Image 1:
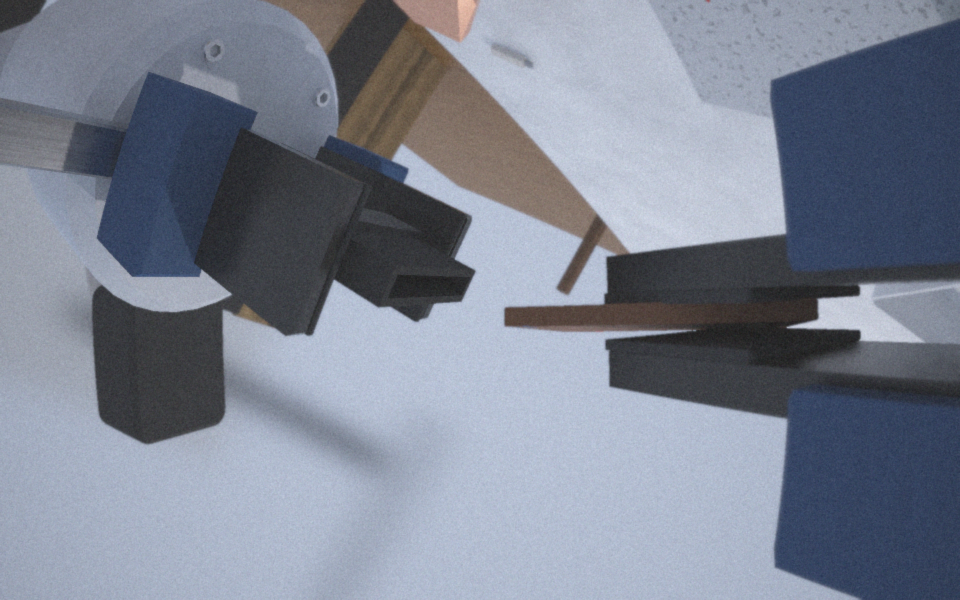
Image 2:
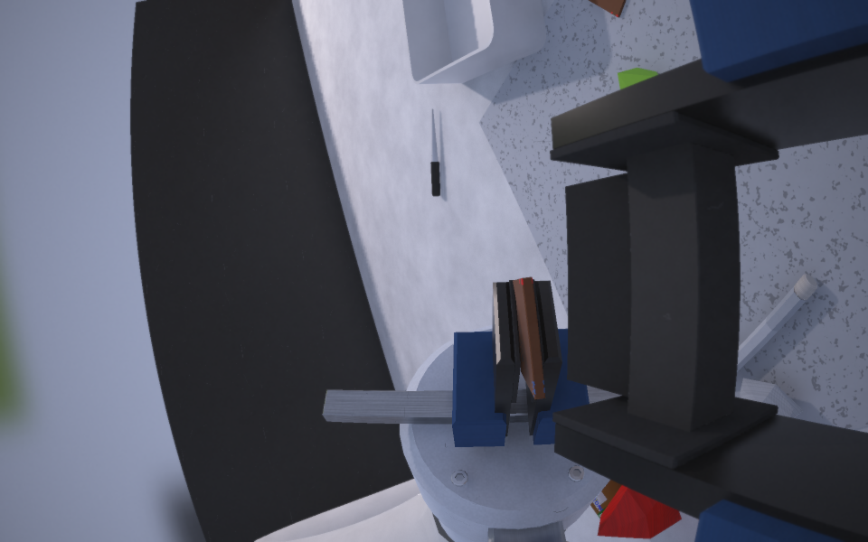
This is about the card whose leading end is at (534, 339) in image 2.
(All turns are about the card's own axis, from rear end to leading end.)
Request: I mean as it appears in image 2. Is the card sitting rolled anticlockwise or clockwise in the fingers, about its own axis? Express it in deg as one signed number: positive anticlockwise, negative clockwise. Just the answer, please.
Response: 5
